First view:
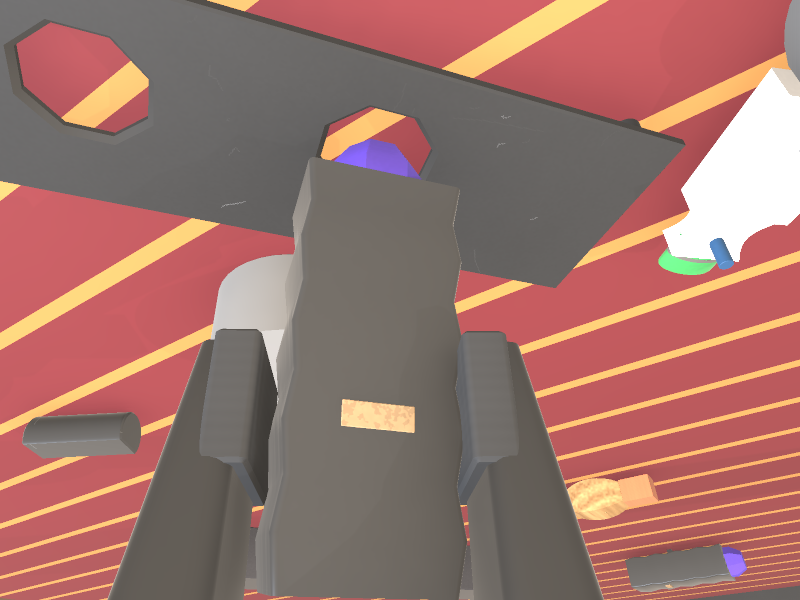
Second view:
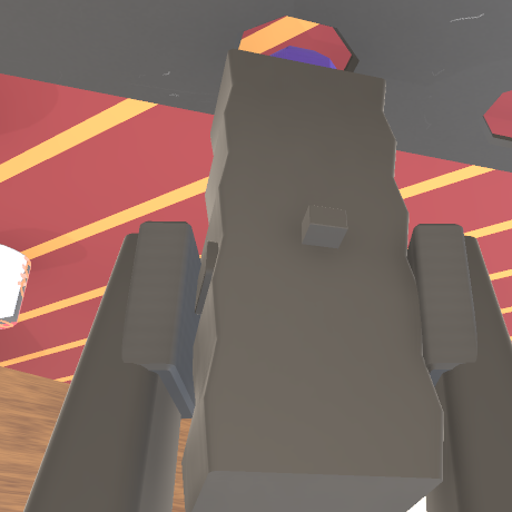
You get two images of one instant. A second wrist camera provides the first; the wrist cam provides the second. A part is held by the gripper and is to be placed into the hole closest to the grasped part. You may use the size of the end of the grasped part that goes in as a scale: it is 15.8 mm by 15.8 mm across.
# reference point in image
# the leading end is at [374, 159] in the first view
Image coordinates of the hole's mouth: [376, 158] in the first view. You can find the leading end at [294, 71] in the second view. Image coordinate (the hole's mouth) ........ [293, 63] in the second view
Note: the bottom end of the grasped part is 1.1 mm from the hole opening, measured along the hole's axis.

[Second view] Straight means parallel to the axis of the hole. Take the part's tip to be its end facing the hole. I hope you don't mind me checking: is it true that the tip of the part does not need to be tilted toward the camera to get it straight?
No
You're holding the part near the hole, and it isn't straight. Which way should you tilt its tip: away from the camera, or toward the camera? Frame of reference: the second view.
toward
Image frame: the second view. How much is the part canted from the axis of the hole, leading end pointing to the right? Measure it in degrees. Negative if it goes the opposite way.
-3
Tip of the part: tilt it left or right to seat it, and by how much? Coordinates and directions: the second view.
Right by 3°
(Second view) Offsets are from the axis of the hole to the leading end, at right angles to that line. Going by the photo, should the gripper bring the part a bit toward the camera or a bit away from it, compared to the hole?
A bit toward the camera, 0.7 mm.
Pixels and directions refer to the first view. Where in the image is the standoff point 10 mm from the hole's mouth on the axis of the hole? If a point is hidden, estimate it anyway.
[377, 200]
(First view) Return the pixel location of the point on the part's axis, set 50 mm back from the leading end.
[359, 463]
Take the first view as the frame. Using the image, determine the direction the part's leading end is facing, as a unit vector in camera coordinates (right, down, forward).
[0.03, -0.91, 0.42]
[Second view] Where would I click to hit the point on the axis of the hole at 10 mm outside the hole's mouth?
[291, 113]
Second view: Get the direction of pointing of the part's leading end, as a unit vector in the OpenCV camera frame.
[-0.07, -0.75, 0.65]
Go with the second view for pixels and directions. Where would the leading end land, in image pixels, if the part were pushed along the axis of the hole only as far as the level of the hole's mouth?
[294, 66]
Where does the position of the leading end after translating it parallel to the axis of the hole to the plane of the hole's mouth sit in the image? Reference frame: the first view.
[374, 155]
